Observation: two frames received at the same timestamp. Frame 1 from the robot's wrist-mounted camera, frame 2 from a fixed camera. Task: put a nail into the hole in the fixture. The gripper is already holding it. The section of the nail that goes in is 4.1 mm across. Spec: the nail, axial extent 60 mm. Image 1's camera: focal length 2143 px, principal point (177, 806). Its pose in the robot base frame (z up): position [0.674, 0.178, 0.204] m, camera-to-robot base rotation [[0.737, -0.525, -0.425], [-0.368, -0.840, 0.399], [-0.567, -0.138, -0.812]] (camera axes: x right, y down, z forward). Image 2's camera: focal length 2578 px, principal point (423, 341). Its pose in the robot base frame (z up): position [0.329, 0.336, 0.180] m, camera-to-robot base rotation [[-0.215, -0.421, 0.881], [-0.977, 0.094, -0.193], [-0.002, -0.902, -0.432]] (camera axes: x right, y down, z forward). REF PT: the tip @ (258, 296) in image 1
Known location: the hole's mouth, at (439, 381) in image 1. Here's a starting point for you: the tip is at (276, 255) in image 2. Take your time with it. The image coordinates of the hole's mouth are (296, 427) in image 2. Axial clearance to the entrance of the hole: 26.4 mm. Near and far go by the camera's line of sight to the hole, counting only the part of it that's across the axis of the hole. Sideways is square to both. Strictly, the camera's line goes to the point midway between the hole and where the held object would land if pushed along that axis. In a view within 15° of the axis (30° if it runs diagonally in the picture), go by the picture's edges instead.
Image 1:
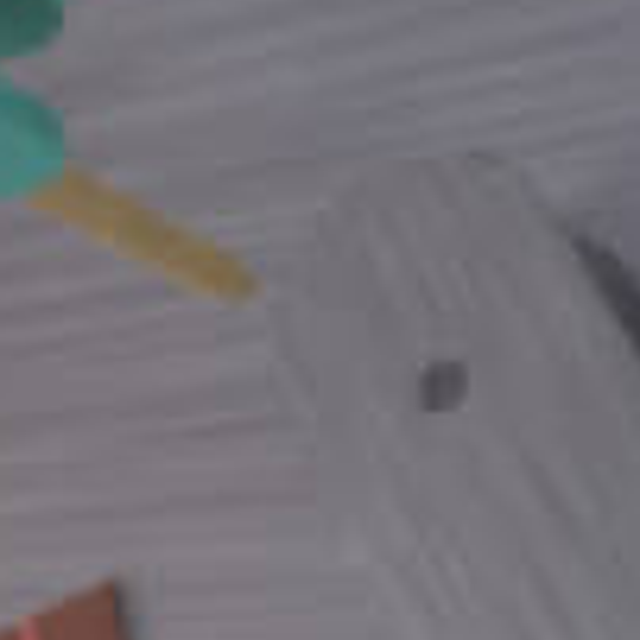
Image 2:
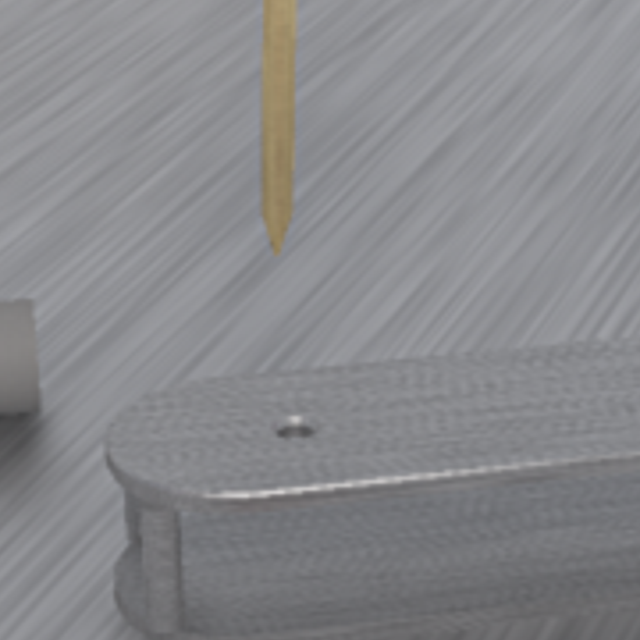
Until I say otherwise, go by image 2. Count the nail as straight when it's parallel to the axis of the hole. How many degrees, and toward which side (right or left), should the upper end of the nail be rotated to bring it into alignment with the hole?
2° to the left
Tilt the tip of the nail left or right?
Right
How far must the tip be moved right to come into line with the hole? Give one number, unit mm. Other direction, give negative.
1.9
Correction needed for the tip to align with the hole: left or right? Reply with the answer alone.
Right
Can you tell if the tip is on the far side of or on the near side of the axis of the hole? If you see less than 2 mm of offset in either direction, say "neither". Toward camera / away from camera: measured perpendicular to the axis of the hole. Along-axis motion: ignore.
Near side
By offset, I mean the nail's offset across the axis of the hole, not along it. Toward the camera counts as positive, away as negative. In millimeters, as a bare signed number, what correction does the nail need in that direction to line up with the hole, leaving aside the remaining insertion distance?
-3.9
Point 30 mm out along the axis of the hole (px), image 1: (278, 277)
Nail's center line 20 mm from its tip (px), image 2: (278, 106)
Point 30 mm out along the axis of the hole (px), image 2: (290, 216)
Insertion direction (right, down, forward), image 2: [0.00, 0.90, 0.43]
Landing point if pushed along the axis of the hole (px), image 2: (281, 441)
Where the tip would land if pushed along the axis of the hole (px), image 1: (400, 384)
